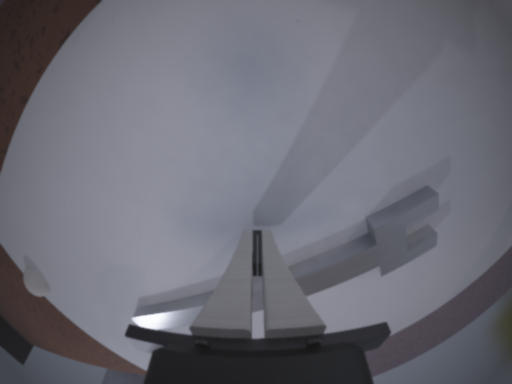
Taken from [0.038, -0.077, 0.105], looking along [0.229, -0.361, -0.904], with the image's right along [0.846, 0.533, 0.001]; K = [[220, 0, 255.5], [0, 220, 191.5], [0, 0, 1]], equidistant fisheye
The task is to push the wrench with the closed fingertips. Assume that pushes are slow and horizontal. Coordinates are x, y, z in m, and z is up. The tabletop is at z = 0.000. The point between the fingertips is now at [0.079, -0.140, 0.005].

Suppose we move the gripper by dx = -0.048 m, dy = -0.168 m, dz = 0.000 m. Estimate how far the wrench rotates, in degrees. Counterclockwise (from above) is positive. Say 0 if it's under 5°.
0

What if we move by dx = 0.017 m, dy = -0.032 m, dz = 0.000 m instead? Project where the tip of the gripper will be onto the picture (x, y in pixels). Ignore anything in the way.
[252, 278]

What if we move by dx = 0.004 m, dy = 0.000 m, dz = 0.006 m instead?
[262, 245]

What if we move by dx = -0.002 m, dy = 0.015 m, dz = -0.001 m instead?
[269, 214]
